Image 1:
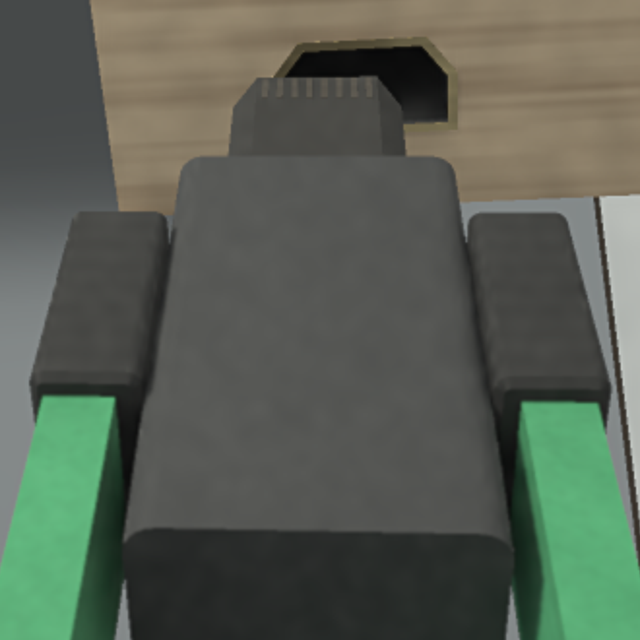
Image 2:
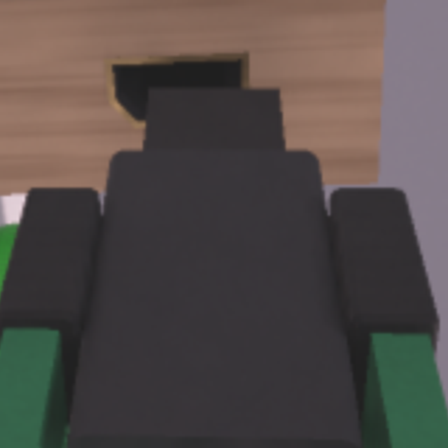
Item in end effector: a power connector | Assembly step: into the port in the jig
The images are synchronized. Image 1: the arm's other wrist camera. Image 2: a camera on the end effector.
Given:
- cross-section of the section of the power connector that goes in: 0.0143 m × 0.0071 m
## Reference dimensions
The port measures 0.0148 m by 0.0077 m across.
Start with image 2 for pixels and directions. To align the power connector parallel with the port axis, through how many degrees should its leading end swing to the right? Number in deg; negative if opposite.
0
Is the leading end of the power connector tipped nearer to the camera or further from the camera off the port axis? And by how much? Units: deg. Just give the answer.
further, 1°
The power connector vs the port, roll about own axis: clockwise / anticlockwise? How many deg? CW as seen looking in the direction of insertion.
clockwise, 3°
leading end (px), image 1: (316,113)
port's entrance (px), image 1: (363,87)
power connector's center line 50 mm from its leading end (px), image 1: (316,551)
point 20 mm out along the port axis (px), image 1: (373,207)
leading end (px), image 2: (214,115)
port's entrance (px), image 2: (178,91)
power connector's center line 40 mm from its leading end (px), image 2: (213,359)
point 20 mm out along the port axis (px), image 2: (171,188)
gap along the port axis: 0.0051 m
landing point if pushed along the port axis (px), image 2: (214,93)
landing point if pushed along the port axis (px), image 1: (316,85)
